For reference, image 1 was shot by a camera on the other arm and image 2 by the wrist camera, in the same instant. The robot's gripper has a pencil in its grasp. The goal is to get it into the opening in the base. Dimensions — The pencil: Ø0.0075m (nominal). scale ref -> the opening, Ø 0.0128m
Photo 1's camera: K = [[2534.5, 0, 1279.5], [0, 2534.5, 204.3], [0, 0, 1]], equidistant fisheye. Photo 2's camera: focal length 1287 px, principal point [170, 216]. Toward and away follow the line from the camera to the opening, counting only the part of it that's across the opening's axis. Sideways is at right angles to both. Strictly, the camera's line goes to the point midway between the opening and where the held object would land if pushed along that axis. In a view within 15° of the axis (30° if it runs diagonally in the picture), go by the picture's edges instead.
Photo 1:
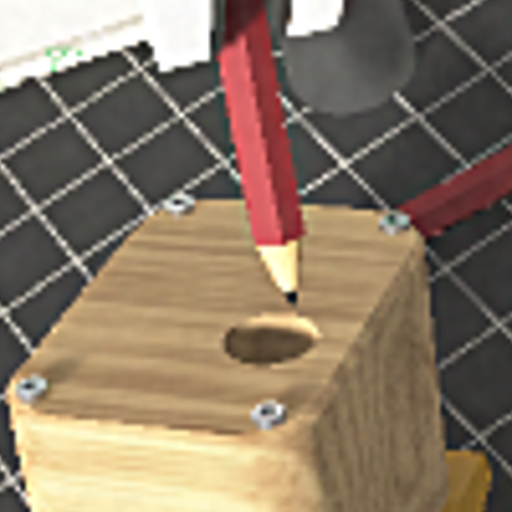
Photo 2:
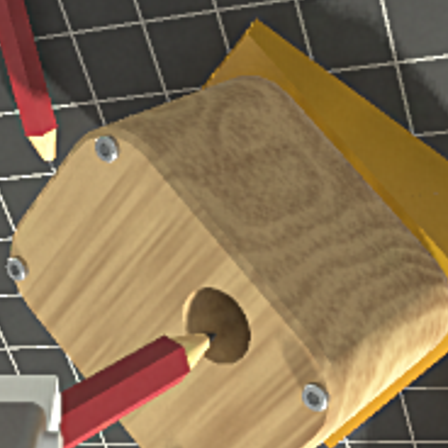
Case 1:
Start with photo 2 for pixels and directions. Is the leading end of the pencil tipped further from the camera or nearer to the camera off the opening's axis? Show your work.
If it were straight, the pencil would be seen about 42° from end-on
It's seen about 48° from end-on
Its rear end leans 48 - 42 = 6° further from the camera, so its leading end points nearer to the camera
=> nearer
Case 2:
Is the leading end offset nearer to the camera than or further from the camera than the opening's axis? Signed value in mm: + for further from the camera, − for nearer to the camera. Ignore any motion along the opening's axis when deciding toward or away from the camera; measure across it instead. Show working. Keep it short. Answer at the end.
Photo 2: leading end at [214, 334], opening at [216, 326]
Photo 1: leading end at [292, 303], opening at [270, 339]
Let g be the gap along the axis, d the offset away from photo 2's camera, and s the offset downward in photo 2
s ≈ 0.9 mm
In photo 2 it looks 0.8 mm out along the axis: 0.67 g + 0.75 d = 0.8
In photo 1 it looks 3.5 mm across the axis (right is positive): -0.82 d - 0.57 s = 3.5
Solving: g = 6.7 mm, d = -4.9 mm
=> -4.9
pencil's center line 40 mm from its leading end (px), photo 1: [236, 4]
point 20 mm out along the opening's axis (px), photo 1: [252, 200]
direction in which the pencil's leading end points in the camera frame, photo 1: [0.02, 0.91, 0.42]
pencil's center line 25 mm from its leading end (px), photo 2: [96, 403]
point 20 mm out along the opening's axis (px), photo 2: [137, 375]
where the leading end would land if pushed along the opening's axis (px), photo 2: [239, 318]
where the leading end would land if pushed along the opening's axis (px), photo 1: [298, 349]
